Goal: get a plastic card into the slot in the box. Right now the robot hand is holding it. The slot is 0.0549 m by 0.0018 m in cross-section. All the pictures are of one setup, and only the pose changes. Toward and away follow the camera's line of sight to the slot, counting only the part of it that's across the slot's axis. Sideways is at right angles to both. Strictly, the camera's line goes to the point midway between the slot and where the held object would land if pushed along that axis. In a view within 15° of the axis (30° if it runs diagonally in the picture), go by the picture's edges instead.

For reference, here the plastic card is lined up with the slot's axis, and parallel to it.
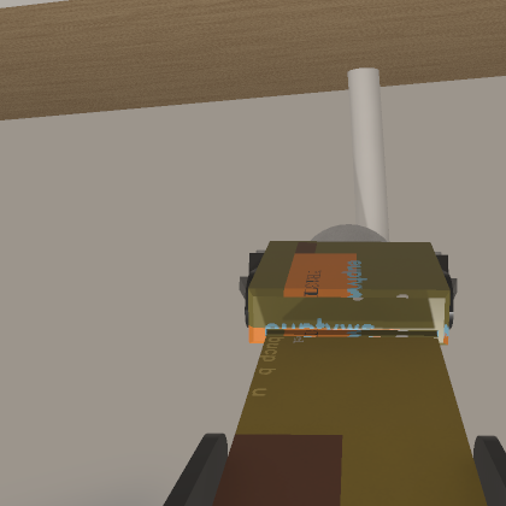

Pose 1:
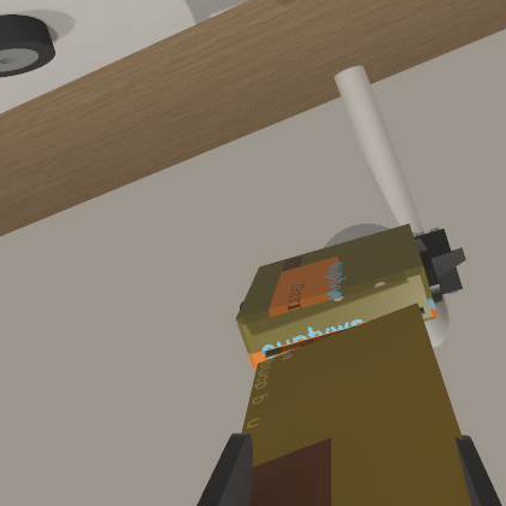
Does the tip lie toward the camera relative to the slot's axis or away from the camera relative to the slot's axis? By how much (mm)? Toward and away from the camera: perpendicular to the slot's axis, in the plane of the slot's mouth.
toward, 4 mm
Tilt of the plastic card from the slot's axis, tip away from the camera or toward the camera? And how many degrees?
toward, 1.3°
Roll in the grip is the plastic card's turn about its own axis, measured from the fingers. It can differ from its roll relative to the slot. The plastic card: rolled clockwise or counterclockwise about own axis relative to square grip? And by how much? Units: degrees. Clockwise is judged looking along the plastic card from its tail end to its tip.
counterclockwise, 21.8°
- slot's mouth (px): [343, 332]
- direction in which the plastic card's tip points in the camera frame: [-0.04, -0.18, 0.98]

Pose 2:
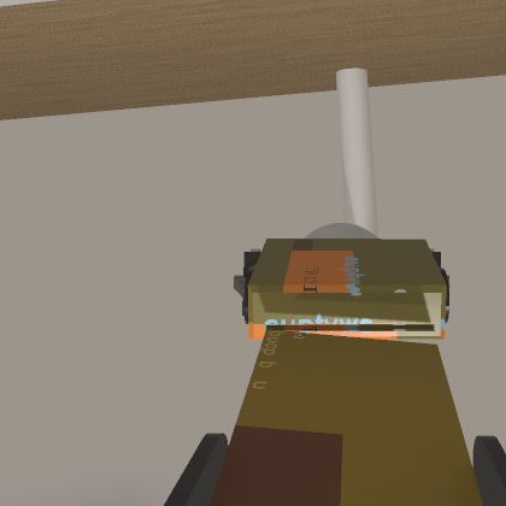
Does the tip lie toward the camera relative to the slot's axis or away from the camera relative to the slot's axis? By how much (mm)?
0 mm
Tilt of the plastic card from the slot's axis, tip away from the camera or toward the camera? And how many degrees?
0.0°
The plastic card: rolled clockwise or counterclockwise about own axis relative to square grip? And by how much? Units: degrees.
clockwise, 4.8°
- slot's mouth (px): [350, 327]
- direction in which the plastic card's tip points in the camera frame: [0.00, -0.15, 0.99]

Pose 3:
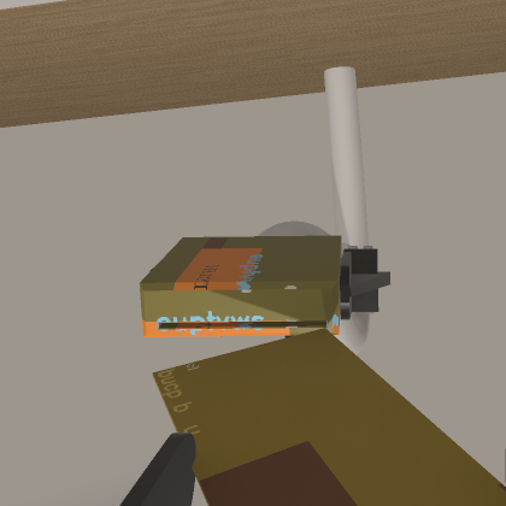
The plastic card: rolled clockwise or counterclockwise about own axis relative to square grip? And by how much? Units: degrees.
0.0°
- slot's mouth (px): [242, 324]
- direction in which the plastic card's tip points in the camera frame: [-0.51, -0.13, 0.85]

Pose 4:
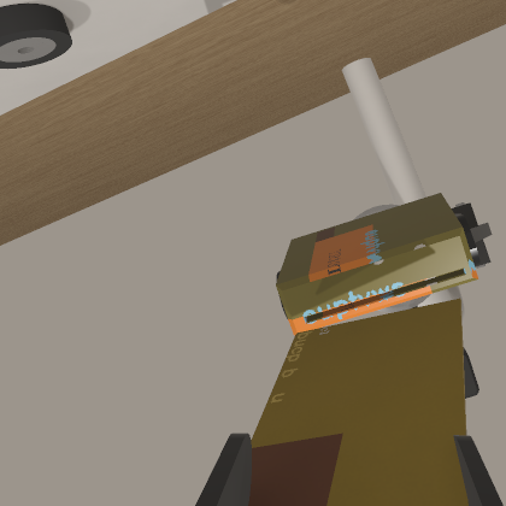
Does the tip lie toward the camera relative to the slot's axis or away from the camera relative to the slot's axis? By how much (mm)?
away, 2 mm
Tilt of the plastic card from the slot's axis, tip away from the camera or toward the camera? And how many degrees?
toward, 7.1°
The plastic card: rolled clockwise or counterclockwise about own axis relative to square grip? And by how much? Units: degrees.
counterclockwise, 19.7°
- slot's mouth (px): [384, 295]
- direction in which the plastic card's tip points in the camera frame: [0.16, -0.29, 0.95]

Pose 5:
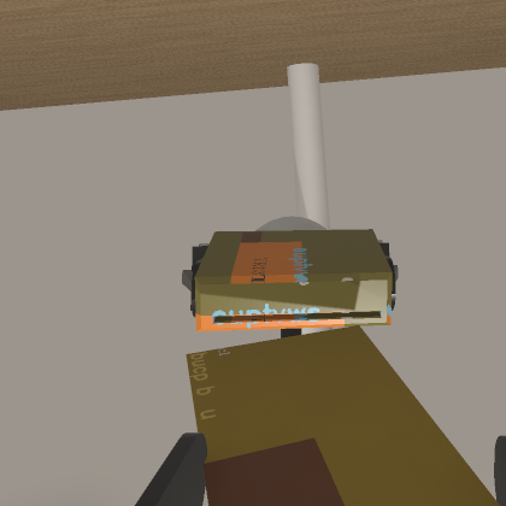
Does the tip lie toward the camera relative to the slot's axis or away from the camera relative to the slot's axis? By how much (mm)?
away, 2 mm
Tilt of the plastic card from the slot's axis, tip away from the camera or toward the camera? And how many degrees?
toward, 0.4°
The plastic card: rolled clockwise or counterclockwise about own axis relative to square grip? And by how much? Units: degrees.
clockwise, 0.2°
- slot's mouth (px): [298, 316]
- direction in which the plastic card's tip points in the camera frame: [-0.35, -0.16, 0.92]

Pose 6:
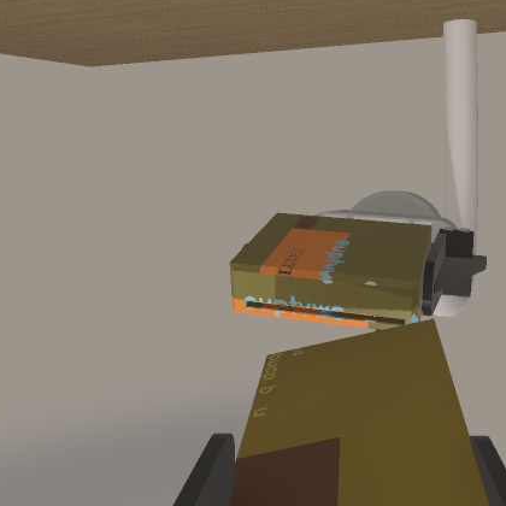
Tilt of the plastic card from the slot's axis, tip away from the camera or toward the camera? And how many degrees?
away, 10.0°
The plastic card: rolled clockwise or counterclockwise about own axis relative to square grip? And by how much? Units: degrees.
counterclockwise, 13.8°
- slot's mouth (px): [323, 312]
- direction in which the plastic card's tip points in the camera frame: [0.00, -0.15, 0.99]
